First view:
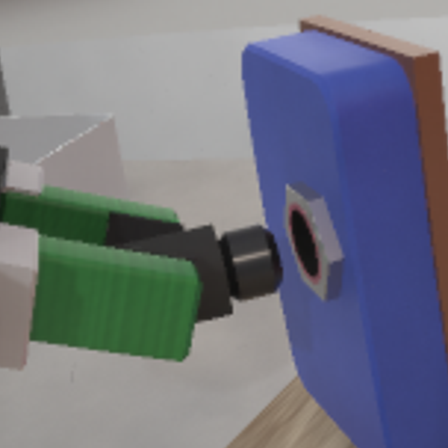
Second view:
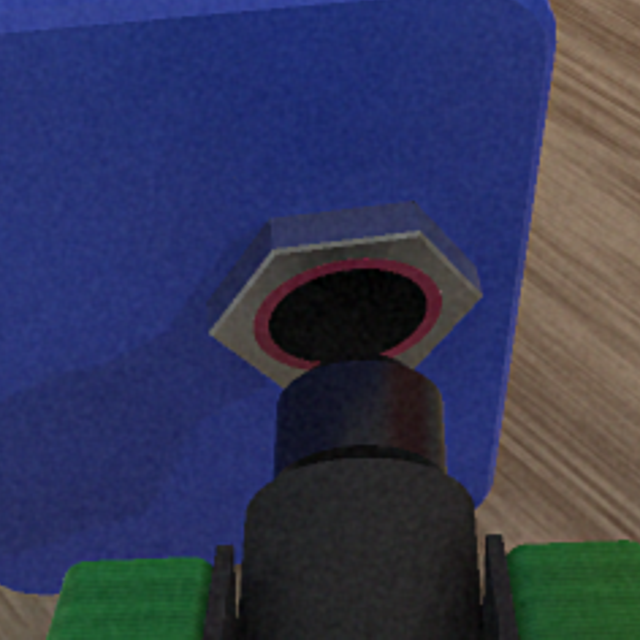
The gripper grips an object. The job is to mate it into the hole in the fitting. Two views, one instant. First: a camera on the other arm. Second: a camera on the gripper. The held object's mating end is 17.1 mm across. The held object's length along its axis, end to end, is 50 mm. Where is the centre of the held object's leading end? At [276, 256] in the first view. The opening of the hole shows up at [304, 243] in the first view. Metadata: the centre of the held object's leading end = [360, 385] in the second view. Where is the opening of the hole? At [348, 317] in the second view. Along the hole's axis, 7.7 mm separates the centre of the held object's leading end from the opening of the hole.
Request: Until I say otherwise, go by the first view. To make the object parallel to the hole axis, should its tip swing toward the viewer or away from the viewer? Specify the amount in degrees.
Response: away, 7 degrees
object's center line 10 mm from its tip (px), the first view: [237, 265]
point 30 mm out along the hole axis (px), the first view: [189, 278]
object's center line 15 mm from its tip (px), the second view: [360, 526]
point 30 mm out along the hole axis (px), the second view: [391, 599]
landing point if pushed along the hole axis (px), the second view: [350, 322]
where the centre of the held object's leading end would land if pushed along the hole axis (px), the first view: [305, 247]
